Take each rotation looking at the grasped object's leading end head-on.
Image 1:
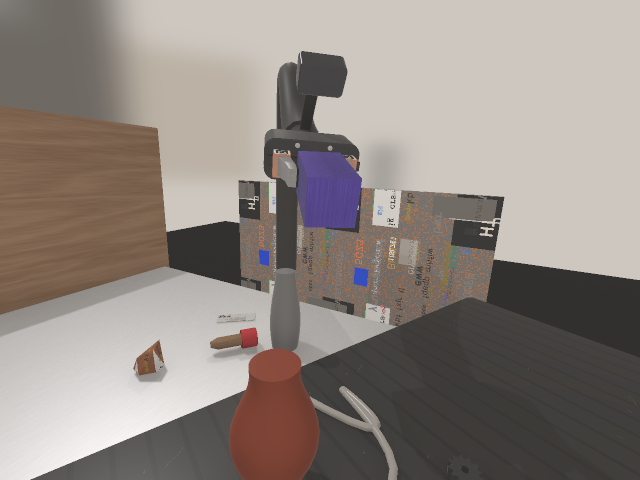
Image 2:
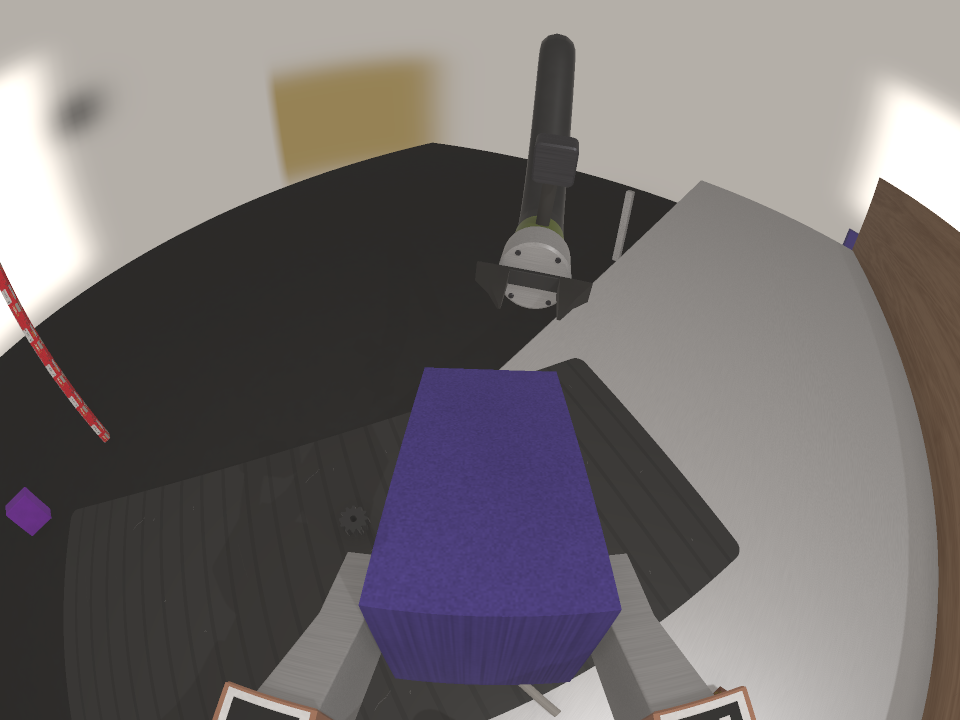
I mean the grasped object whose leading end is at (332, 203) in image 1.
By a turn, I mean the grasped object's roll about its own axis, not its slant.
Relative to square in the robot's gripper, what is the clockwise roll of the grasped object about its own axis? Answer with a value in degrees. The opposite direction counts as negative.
-2.0
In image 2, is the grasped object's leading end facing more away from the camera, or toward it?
away
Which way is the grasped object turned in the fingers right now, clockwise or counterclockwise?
counterclockwise
